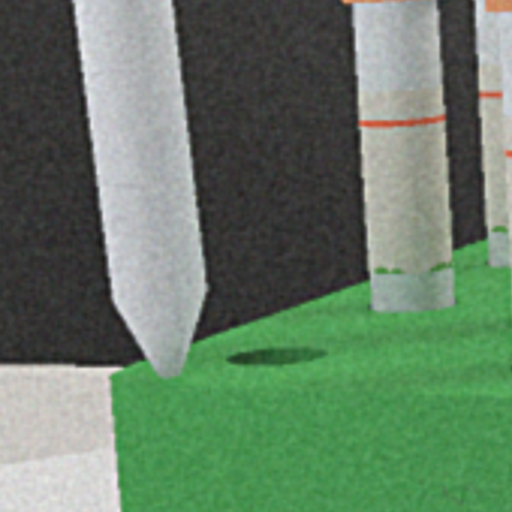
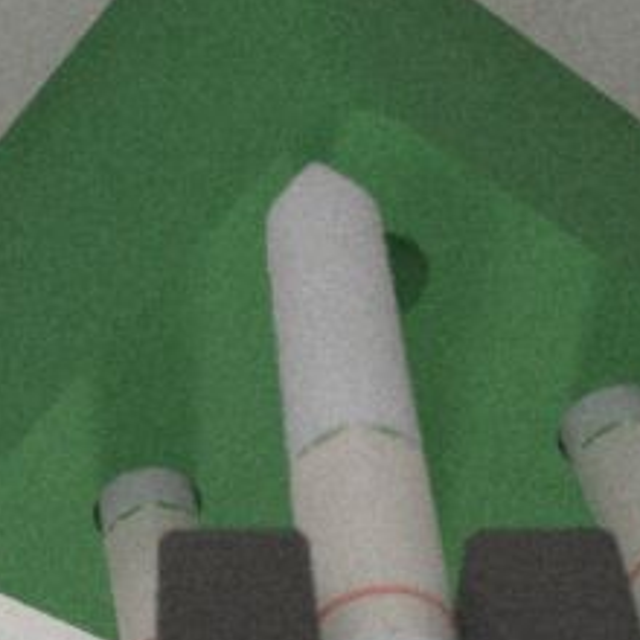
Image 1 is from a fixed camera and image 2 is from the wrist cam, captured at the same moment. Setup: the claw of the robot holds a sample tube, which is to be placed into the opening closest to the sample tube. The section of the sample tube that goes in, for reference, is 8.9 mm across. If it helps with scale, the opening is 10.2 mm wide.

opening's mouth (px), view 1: (276, 356)
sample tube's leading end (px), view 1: (169, 373)
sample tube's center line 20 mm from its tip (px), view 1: (144, 173)
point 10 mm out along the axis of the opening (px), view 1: (269, 256)
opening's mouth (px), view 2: (370, 281)
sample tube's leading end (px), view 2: (315, 175)
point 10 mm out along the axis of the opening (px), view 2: (396, 354)
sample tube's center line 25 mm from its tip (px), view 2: (340, 353)
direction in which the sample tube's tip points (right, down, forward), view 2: [0.00, -0.65, 0.76]
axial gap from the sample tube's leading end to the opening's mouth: 0 mm
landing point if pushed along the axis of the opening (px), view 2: (314, 173)
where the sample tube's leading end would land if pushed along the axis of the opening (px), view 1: (170, 376)

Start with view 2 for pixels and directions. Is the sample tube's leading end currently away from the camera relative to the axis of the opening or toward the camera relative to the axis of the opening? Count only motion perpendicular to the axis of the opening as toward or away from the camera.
toward

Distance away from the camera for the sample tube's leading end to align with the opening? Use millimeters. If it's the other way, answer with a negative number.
13

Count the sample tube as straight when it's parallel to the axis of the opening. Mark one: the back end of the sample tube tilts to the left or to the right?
left

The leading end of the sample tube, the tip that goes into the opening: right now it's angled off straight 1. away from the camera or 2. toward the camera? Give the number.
1

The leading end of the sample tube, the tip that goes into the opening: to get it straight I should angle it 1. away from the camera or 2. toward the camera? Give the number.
2

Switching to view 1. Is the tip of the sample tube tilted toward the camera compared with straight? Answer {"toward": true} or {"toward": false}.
{"toward": false}

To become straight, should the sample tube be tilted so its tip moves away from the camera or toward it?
It should be tilted so its tip moves toward the camera.
